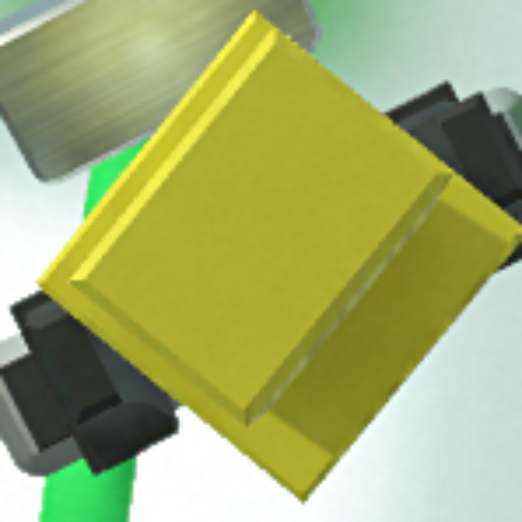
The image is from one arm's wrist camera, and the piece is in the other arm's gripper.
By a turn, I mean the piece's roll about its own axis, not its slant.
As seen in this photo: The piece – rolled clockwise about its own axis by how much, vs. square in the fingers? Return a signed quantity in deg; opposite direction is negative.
-24

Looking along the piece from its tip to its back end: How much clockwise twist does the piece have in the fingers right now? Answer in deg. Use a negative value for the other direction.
-24

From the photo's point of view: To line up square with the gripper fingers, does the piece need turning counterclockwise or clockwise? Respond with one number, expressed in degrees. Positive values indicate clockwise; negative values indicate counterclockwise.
24

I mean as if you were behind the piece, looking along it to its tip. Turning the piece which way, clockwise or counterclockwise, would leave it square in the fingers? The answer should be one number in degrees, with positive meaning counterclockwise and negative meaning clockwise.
24

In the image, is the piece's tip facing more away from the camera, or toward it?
Toward
